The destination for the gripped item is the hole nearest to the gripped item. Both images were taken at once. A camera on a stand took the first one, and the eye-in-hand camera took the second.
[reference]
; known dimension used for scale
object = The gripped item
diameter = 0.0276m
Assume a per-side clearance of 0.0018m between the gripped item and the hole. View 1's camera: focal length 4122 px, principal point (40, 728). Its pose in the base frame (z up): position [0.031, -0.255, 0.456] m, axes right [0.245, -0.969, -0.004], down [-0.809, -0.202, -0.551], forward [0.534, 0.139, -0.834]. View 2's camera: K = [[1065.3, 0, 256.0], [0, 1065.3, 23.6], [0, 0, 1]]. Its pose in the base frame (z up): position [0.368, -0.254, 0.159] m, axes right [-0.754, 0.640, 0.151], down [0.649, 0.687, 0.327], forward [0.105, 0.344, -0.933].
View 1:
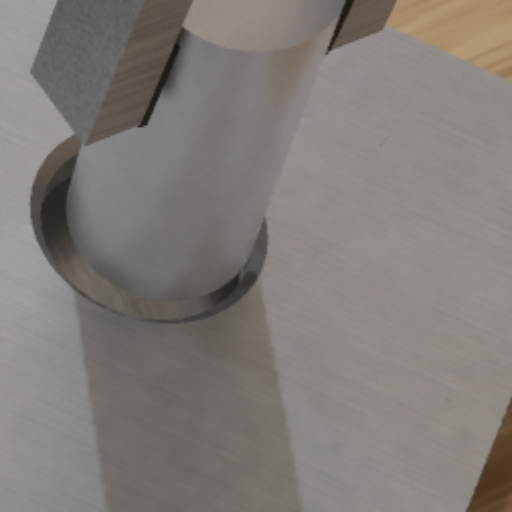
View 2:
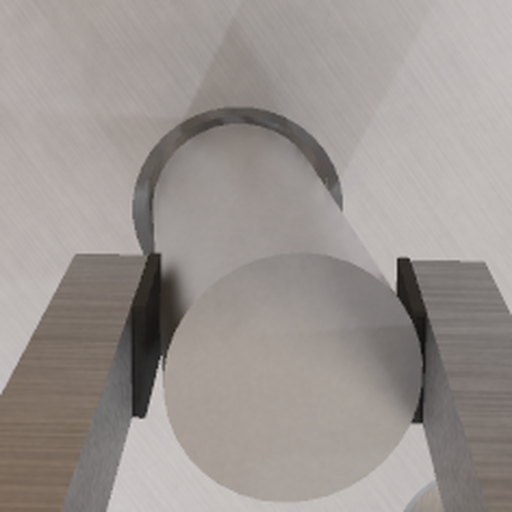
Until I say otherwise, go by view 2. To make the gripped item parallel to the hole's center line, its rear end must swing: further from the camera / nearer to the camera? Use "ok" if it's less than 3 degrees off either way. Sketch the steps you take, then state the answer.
Tip at (237, 206)
50 mm back along its center line: (278, 330)
If it were straight, that would be at (238, 340)
The difference has a component of 8.9 px nearer to the camera
At about 8.11 px/mm, that's 8.9 / 8.11 = 1.1 mm
Its rear end leans asin(1.1 / 50) = 1° that way, so its tip points further from the camera
So: ok

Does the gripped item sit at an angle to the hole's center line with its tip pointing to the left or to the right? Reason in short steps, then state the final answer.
Tip at (237, 206)
50 mm back along its center line: (278, 330)
If it were straight, that would be at (238, 340)
The difference has a component of 40.2 px to the right
At about 8.56 px/mm, that's 40.2 / 8.56 = 4.7 mm
Its rear end leans asin(4.7 / 50) = 5° that way, so its tip points to the left
So: left

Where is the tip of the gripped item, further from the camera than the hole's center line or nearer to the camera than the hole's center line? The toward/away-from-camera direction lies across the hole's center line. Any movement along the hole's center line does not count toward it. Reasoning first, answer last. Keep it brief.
View 2: tip at (237, 206), hole at (238, 209)
View 1: tip at (161, 216), hole at (149, 221)
Let g be the gap along the axis, d the offset away from view 2's camera, and s the offset to the right in view 2
s ≈ -0.1 mm
In view 2 it looks -0.5 mm out along the axis: 0.31 g + 0.95 d = -0.5
In view 1 it looks 1.2 mm out along the axis: 0.62 g + 0.47 d - 0.63 s = 1.2
Solving: g = 3.0 mm, d = -1.5 mm
So: nearer
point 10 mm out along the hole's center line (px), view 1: (166, 180)
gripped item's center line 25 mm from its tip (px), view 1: (193, 121)
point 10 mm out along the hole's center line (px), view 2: (238, 230)
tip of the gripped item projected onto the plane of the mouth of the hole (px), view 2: (237, 200)
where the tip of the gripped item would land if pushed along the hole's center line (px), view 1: (156, 229)
